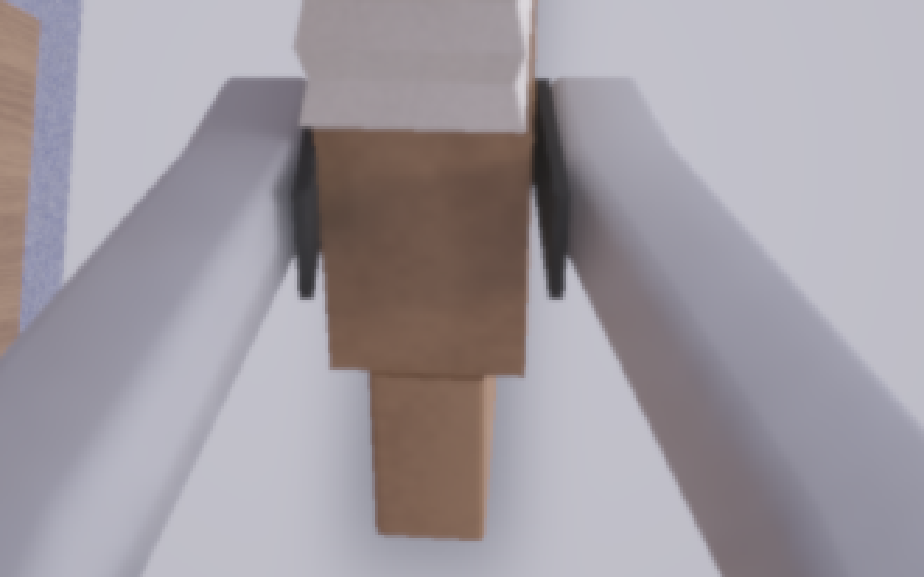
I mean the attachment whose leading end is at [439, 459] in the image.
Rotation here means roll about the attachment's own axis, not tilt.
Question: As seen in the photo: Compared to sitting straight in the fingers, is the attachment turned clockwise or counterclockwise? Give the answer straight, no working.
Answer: clockwise
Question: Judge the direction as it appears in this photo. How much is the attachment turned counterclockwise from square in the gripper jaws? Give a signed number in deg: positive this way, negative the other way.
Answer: -5
